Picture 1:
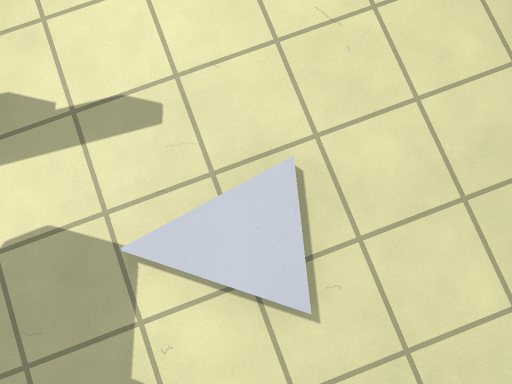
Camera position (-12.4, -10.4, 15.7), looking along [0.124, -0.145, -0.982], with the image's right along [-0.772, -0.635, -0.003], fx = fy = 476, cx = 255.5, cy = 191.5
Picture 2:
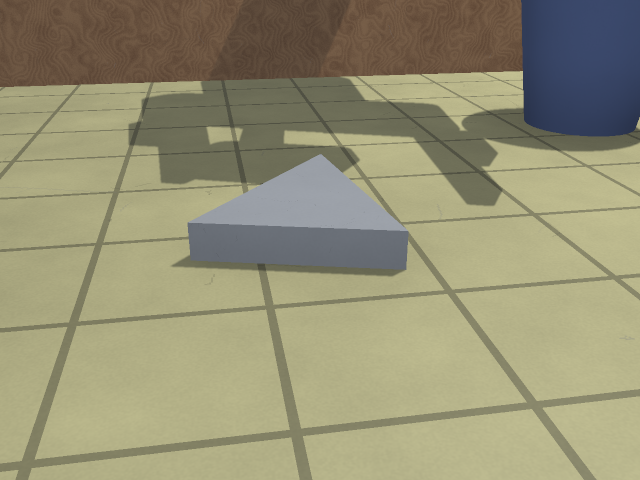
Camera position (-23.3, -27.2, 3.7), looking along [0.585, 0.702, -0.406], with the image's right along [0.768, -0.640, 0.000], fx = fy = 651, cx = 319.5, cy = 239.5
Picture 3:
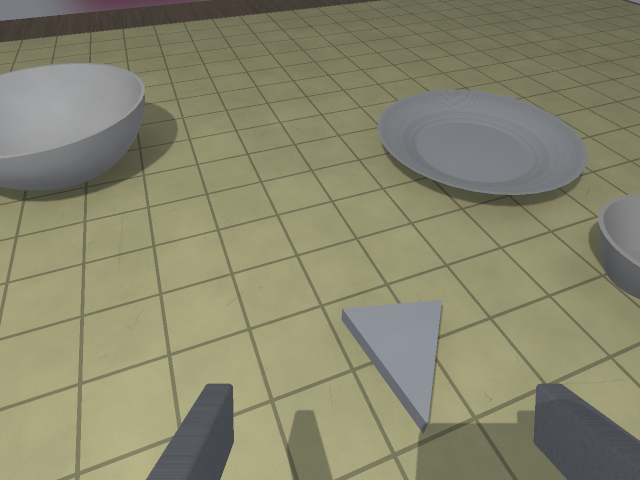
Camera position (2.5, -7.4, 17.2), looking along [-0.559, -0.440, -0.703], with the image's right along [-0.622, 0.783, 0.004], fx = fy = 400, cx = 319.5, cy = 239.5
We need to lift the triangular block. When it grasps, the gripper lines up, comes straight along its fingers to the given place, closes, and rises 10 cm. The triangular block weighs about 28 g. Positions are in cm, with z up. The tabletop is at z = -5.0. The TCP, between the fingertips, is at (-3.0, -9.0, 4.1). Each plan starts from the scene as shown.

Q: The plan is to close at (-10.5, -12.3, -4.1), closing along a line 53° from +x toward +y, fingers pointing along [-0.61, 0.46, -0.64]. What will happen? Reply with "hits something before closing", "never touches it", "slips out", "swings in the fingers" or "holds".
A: hits something before closing

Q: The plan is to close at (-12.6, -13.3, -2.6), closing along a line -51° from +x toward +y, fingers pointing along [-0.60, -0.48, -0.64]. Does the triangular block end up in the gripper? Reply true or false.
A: false

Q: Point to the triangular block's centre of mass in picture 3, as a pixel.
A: (401, 343)

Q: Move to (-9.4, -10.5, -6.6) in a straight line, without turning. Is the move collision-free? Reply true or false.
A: false
